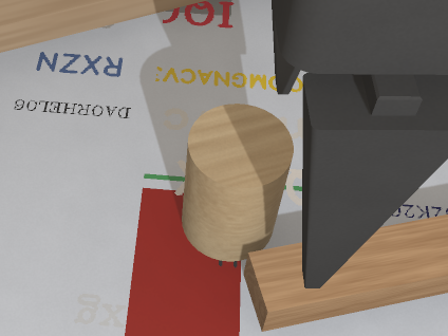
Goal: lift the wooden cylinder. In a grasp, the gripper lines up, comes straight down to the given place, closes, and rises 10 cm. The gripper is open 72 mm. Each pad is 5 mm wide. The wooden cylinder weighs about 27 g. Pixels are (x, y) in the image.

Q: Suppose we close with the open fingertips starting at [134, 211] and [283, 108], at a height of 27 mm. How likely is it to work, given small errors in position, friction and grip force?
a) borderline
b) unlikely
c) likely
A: a
